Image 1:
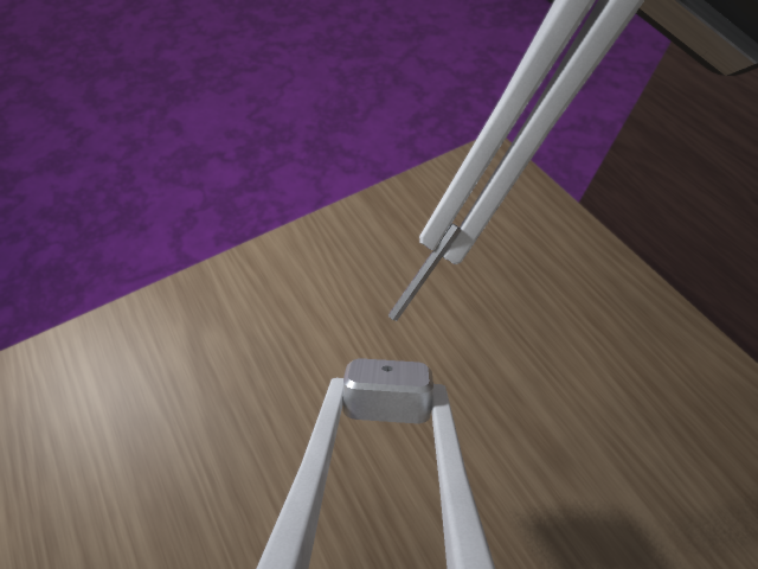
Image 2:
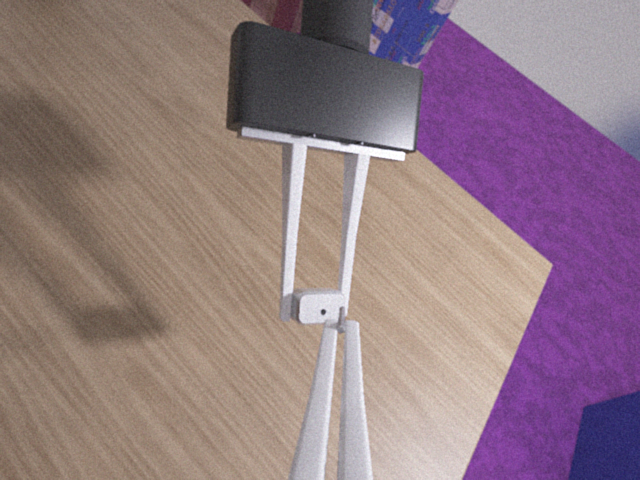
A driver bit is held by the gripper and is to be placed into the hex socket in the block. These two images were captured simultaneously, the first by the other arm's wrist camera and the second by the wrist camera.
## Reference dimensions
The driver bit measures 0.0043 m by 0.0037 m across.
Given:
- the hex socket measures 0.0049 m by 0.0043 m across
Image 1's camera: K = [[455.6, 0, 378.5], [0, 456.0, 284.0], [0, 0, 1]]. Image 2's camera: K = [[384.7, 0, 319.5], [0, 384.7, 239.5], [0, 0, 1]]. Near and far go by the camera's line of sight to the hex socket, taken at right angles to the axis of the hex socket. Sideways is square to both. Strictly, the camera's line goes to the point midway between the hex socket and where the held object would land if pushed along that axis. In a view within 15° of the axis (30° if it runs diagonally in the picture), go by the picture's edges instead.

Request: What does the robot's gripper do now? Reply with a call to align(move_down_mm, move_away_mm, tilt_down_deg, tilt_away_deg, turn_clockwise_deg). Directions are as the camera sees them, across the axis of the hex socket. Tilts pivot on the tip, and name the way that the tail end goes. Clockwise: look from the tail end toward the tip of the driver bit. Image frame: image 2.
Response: align(6.4, 3.8, -14, 27, 0)
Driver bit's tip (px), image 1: [392, 318]
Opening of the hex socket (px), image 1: [387, 368]
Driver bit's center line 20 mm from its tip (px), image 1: [422, 275]
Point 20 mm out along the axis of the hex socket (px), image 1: [389, 324]
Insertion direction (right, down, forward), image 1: [-0.04, 0.93, 0.36]
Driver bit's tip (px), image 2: [342, 309]
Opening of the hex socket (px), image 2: [323, 312]
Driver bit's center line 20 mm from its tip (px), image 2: [341, 318]
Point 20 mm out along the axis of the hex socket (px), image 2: [337, 319]
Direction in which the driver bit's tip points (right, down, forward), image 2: [0.07, -0.06, 1.00]
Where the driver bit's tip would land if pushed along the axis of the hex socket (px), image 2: [322, 300]
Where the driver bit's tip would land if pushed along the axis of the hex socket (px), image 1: [389, 378]
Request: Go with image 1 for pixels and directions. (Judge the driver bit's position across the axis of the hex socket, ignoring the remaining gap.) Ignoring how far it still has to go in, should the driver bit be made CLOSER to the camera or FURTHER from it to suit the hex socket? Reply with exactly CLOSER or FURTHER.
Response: FURTHER
